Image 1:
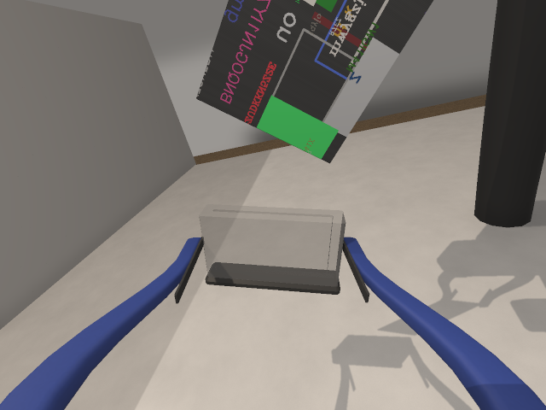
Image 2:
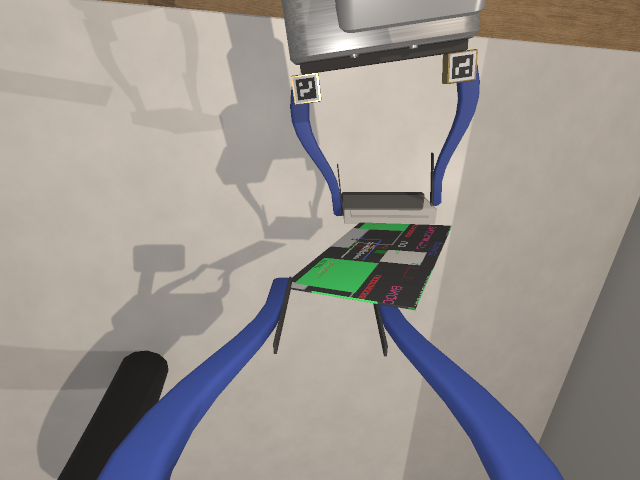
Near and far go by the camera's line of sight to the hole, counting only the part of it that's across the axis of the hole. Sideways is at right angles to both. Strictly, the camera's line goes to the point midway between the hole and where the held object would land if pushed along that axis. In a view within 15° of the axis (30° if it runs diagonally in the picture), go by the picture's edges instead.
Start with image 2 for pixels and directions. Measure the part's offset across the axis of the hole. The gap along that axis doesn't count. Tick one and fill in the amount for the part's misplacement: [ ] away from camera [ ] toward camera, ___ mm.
Toward camera, 7.0 mm

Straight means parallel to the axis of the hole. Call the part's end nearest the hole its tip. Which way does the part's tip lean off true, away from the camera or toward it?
Away

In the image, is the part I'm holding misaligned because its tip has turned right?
Yes

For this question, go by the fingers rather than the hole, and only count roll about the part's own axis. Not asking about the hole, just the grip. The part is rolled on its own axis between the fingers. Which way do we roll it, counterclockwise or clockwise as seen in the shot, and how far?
Clockwise, 8°

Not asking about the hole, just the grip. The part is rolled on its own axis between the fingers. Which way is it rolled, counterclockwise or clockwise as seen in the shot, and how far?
Counterclockwise, 8°

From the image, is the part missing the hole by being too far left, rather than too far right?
No

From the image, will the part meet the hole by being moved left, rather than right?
Yes

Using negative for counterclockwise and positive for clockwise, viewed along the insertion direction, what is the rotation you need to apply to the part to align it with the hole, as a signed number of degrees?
+8°

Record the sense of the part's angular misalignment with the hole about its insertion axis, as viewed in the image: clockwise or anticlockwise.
anticlockwise
